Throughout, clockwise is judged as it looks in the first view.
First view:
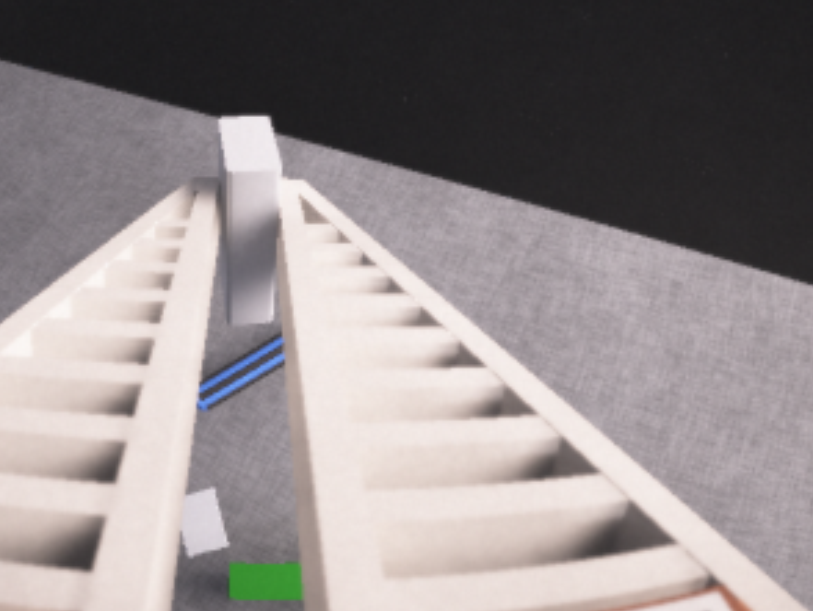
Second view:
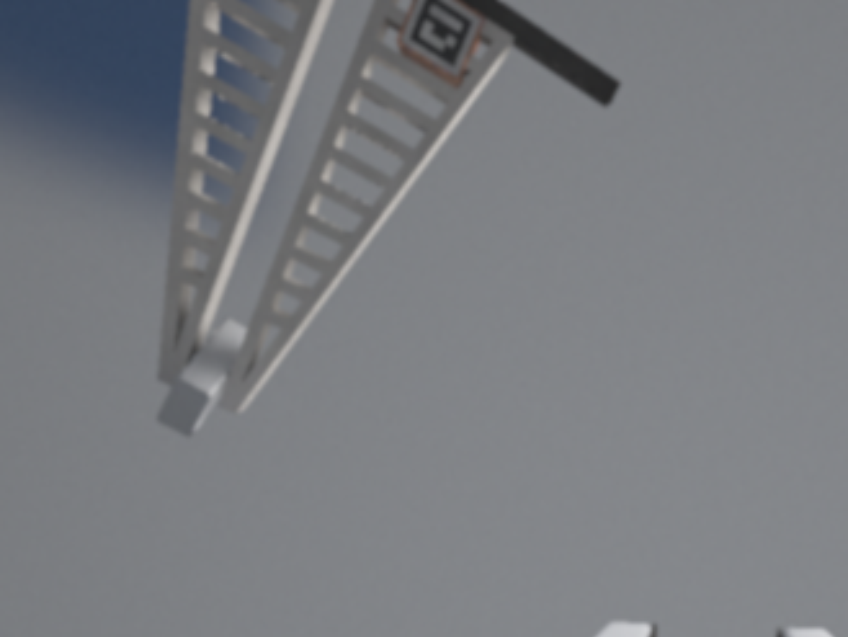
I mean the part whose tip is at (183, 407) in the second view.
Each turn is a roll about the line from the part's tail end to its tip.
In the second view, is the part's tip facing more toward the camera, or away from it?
toward

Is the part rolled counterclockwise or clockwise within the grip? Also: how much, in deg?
8 degrees counterclockwise
